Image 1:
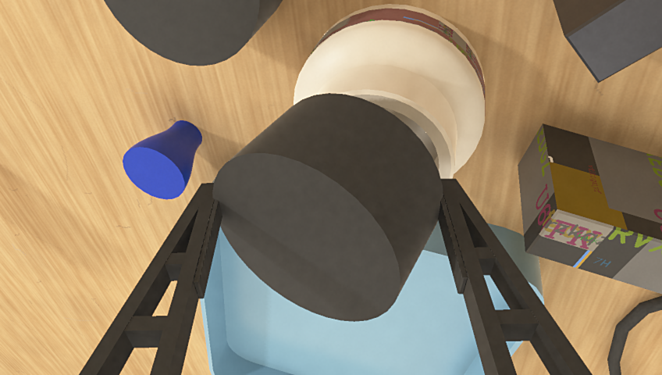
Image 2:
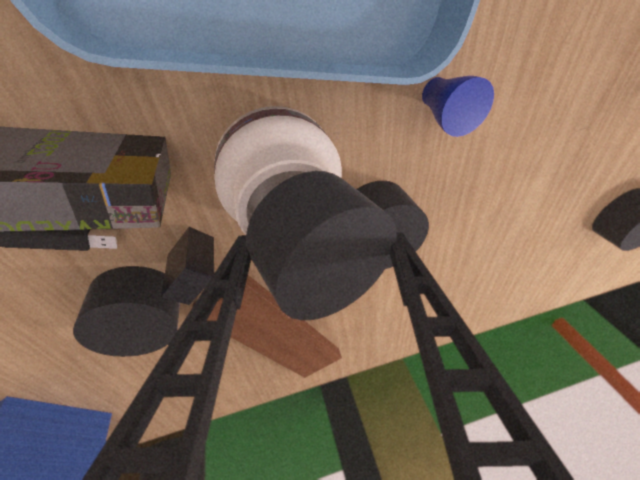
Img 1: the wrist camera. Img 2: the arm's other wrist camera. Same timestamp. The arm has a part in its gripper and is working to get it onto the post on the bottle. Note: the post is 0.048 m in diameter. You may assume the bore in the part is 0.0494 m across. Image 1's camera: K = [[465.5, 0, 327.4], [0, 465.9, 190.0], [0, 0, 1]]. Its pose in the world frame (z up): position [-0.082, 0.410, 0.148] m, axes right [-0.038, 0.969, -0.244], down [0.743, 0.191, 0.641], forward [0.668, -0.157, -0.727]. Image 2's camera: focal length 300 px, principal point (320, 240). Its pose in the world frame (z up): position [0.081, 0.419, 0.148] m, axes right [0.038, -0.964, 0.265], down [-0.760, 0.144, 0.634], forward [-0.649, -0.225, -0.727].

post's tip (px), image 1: (371, 163)
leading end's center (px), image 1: (353, 178)
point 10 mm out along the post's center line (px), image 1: (365, 184)
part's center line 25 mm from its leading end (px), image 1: (307, 235)
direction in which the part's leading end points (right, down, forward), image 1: [0.49, -0.58, 0.65]
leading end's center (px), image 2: (304, 227)
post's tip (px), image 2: (291, 210)
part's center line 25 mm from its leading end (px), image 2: (335, 263)
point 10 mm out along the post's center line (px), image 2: (296, 224)
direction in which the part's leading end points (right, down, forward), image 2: [-0.51, -0.56, 0.65]
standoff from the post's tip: 10.3 mm
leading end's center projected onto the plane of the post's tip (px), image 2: (299, 213)
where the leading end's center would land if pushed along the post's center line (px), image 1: (360, 156)
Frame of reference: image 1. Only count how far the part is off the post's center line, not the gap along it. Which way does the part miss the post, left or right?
left
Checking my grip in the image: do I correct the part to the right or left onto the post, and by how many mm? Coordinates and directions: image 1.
Right, 3.8 mm
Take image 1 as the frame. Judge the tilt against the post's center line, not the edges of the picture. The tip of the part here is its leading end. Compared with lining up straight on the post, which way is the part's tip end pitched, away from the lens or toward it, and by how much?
Toward the lens, 3.0°
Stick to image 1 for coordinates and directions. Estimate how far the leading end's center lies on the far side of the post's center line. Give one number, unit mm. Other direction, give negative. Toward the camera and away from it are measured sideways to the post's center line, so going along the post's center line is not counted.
-1.4
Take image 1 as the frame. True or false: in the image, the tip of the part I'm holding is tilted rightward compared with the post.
True
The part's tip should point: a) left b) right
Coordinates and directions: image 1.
a
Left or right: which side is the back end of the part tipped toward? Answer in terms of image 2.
Right
